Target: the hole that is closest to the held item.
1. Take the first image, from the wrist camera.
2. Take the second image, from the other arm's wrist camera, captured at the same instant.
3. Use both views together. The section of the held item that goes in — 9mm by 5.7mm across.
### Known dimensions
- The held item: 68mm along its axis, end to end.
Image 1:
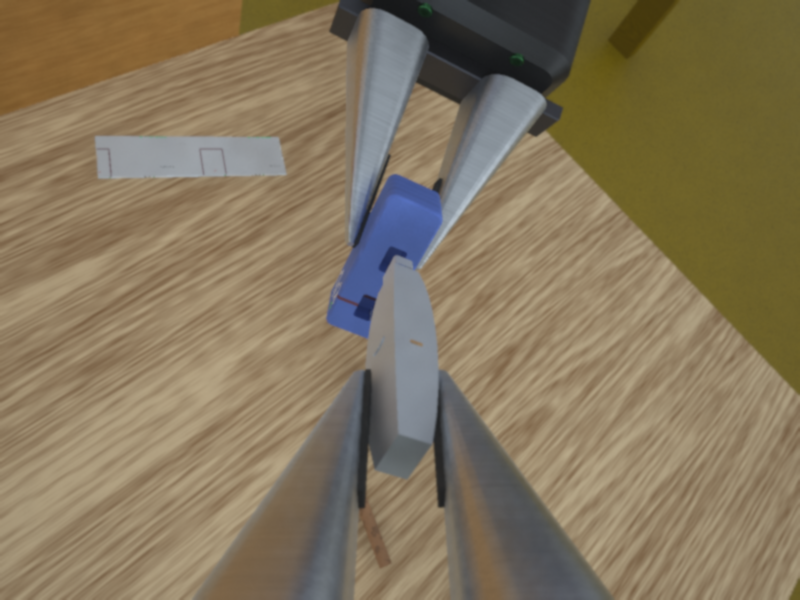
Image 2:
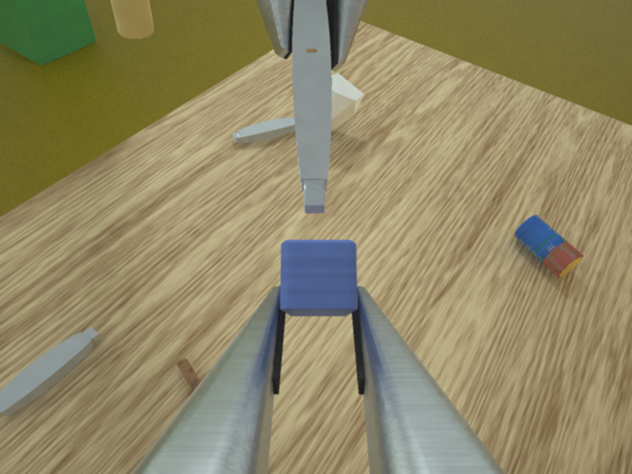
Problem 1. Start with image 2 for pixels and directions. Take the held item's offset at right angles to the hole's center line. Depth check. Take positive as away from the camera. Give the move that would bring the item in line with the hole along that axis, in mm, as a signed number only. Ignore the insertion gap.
+4.2
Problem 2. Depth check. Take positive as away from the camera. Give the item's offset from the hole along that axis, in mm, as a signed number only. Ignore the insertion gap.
-4.2
